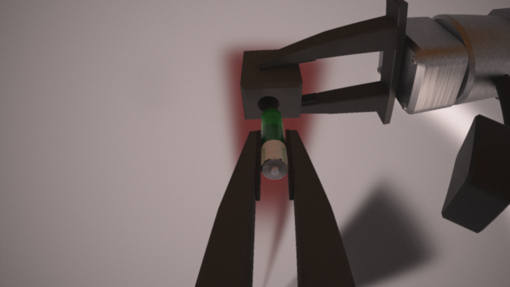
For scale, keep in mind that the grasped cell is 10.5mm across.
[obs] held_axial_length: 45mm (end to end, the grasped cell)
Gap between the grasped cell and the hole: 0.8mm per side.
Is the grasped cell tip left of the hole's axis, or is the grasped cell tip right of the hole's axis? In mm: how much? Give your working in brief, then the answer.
Tip at (271, 116), hole at (268, 104)
Gap along the axis ≈ 9.8 mm
Pushed straight in, it lands at (270, 104)
Its miss has a component of 2.6 px right
Scale that way ≈ 1.82 px/mm
Offset = 2.6 / 1.82 = 1.4 mm
So: 1.4 mm right
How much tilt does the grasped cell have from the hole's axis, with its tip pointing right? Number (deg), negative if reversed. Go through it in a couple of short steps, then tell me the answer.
Tip at (271, 116)
30 mm back along its center line: (273, 148)
If it were straight, that would be at (273, 163)
The difference has a component of 0.8 px right
At about 2.31 px/mm, that's 0.8 / 2.31 = 0.3 mm
Its tail end leans asin(0.3 / 30) = 1° that way, so its tip points left
So: -1
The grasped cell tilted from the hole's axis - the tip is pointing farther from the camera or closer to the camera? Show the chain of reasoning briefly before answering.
Tip at (271, 116)
30 mm back along its center line: (273, 148)
If it were straight, that would be at (273, 163)
The difference has a component of 12.1 px closer to the camera
At about 1.42 px/mm, that's 12.1 / 1.42 = 8.5 mm
Its tail end leans asin(8.5 / 30) = 16° that way, so its tip points farther from the camera
So: Farther
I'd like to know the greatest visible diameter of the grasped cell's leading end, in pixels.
19
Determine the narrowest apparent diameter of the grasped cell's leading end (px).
17
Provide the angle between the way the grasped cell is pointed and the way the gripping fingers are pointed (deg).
12
